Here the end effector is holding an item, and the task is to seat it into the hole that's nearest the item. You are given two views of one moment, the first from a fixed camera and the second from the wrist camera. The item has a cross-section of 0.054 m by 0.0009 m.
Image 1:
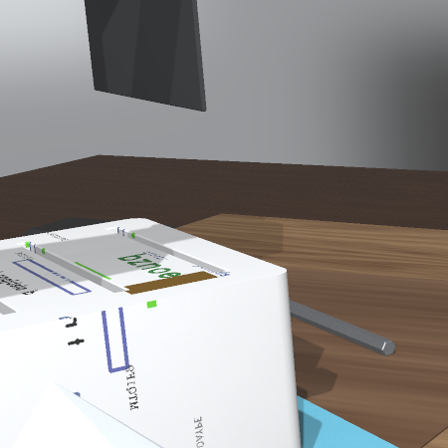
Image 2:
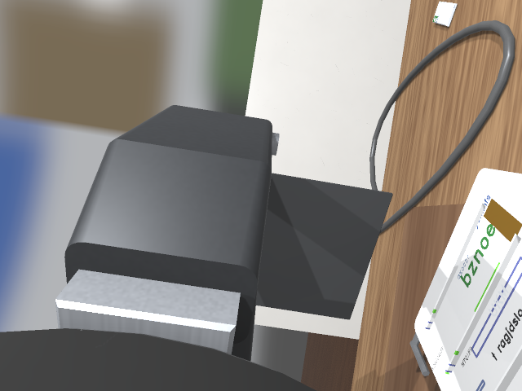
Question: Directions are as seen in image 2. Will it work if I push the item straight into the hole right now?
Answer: Yes. It's lined up and straight, so push it straight in.
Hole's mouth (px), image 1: [162, 247]
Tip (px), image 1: [145, 100]
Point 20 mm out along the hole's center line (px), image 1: [152, 150]
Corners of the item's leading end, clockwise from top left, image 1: [96, 90], [100, 90], [203, 110], [198, 111]
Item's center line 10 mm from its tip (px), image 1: [140, 48]
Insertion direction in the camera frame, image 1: [0.05, 0.96, 0.26]
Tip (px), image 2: [369, 261]
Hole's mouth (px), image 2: [452, 273]
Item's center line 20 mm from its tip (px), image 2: [314, 252]
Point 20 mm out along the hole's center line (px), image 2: [397, 265]
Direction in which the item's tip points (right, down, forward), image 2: [0.99, 0.16, 0.03]
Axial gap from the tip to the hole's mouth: 30.0 mm
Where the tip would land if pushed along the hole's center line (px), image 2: [452, 274]
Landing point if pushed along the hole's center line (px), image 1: [161, 247]
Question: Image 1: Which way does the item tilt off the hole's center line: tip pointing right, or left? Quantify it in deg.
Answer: 0.3° left
